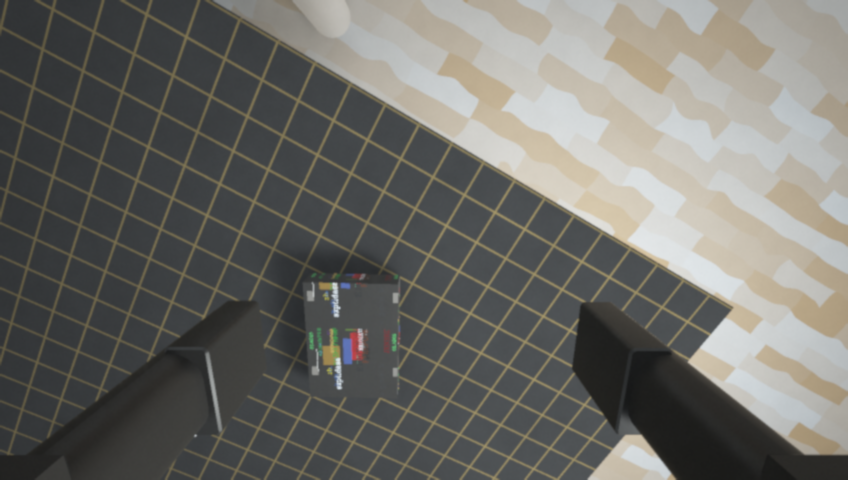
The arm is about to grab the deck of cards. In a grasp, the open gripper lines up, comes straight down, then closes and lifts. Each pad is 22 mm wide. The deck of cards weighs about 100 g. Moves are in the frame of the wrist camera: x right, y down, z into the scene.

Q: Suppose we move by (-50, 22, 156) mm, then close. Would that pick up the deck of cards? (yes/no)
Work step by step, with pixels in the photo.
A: Open fingertips: (294, 307) and (421, 308)
Their height above the table: 6 mm
Way in: clear.
The fingers overlap it by 13 mm from their tips.
Width at the pads: 68 mm
Once gripped, the pads press on it head-on.
Weight: about 100 g
Center of mass: (354, 336), 23 mm horizontally from the middle of where it's gripped
The pads can hold that.
Answer: yes

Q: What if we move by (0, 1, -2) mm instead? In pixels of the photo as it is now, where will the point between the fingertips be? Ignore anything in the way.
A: (420, 340)

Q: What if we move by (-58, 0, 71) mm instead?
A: (310, 298)

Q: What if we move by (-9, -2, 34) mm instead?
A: (400, 309)

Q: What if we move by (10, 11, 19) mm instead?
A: (447, 352)

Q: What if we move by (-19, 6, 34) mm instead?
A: (374, 327)

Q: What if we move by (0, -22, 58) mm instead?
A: (421, 257)

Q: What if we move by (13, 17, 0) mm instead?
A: (460, 389)

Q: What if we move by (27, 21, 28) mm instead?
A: (490, 369)
